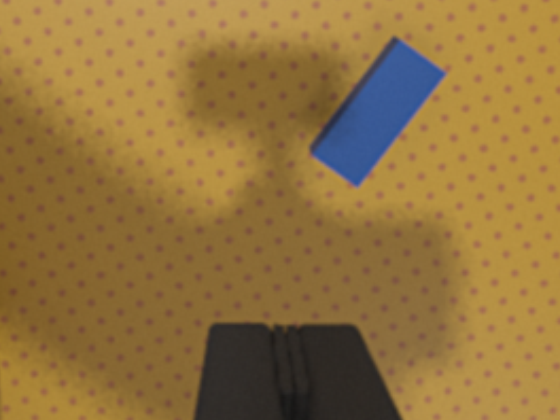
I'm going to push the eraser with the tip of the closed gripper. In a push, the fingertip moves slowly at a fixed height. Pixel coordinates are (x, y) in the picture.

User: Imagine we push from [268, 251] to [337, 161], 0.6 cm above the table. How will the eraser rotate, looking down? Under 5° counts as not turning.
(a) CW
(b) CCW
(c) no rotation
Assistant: c
